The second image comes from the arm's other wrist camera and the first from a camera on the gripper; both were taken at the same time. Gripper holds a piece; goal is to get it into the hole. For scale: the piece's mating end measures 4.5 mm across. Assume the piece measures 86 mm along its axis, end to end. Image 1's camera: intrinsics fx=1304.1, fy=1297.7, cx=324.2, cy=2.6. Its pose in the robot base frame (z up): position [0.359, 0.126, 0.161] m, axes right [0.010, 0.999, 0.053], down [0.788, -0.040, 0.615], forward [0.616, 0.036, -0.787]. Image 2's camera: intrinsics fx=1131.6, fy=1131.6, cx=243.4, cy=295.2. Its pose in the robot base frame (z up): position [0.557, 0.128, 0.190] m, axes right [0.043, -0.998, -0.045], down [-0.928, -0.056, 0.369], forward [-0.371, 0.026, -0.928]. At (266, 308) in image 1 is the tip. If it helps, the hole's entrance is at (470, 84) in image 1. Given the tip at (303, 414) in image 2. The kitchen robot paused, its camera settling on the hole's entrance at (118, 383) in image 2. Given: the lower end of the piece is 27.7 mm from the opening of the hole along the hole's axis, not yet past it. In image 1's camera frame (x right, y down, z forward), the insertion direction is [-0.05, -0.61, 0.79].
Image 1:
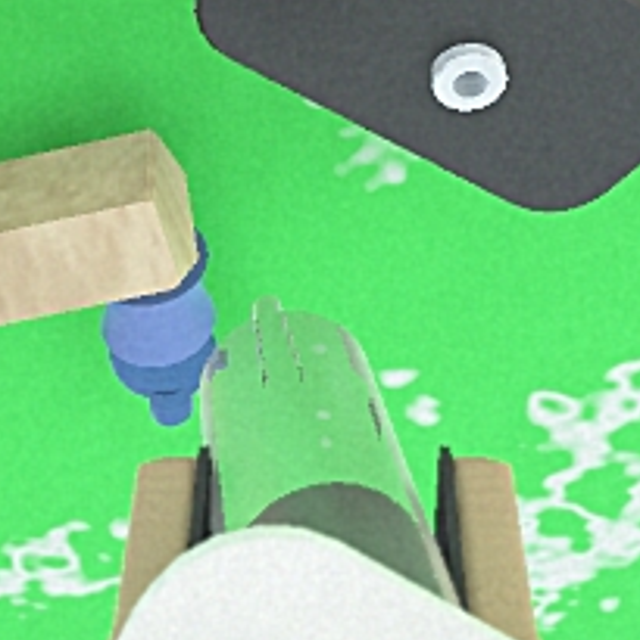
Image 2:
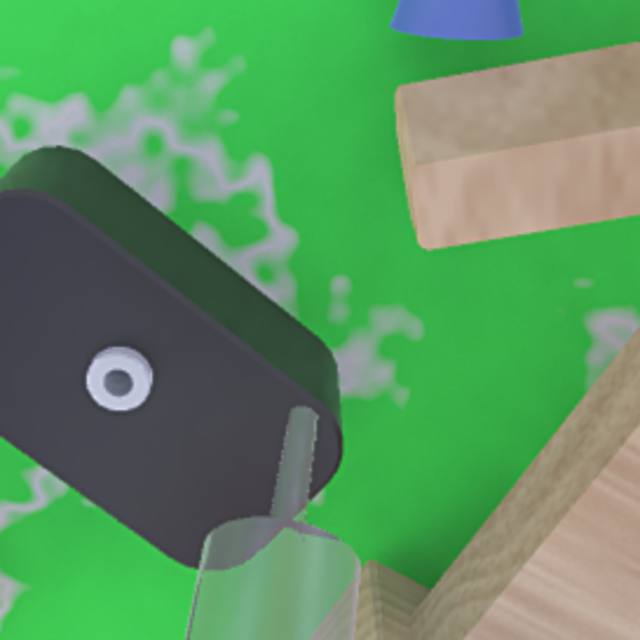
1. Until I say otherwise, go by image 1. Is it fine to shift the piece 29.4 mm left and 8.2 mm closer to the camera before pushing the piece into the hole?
No. That move goes the wrong way. Swing the piece's rear end 8 degrees left and 26 degrees farther from the camera, pivoting on its tip. Shift the piece 29.4 mm right and 8.2 mm closer to the camera. Then guide it straight in.
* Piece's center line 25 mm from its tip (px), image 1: (290, 408)
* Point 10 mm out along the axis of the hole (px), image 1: (481, 135)
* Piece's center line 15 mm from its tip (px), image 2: (288, 513)
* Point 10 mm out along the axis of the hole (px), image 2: (108, 412)
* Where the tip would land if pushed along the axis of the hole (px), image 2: (303, 330)
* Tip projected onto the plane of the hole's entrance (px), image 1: (263, 150)
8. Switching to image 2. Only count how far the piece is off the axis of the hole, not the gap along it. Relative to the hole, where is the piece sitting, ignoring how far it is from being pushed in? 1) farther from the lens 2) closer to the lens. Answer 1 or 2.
2
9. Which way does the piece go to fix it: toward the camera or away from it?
Away from the camera, 14.3 mm.
